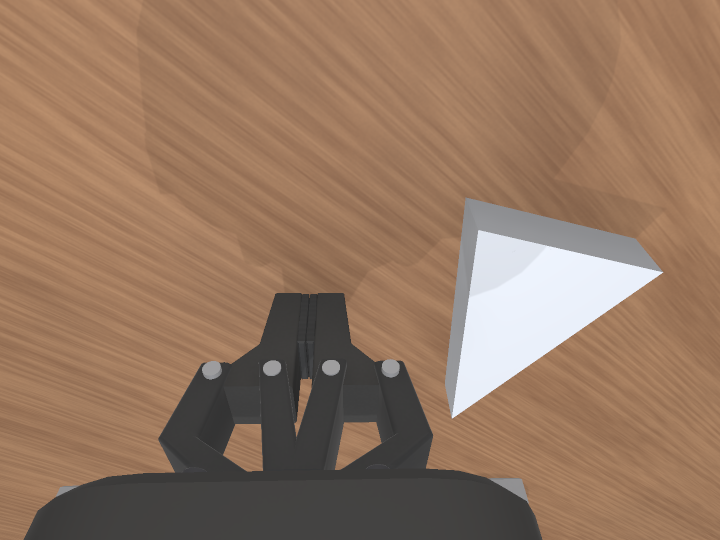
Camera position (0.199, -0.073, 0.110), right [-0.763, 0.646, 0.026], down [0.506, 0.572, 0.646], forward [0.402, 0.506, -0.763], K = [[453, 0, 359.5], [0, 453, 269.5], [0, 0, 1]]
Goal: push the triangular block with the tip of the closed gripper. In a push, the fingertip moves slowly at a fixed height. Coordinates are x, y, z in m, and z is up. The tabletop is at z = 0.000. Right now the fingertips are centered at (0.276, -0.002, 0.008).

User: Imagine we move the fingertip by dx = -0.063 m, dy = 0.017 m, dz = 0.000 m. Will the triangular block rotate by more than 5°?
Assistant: Yes.
